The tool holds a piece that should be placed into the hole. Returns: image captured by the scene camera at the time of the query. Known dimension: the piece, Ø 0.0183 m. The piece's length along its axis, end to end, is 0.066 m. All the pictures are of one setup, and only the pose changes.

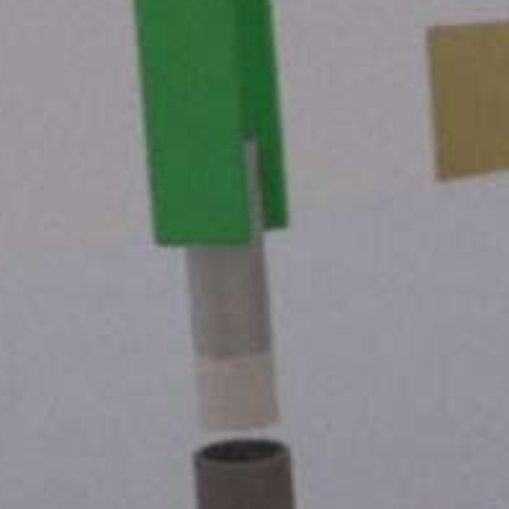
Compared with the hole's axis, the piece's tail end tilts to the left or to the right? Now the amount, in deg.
0.2° left
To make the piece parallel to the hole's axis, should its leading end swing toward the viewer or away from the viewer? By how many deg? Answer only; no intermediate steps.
0.1° away
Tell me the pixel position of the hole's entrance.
[241, 451]
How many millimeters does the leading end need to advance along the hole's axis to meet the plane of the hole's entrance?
6.7 mm

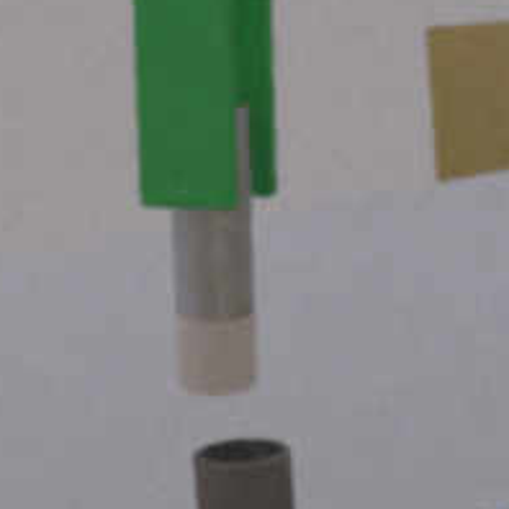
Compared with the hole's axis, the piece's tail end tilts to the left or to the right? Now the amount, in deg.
2.5° right
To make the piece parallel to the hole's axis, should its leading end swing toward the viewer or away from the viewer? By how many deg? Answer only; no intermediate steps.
4.0° toward
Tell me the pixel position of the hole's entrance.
[241, 451]
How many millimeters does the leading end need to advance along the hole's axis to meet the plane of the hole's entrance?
15.4 mm
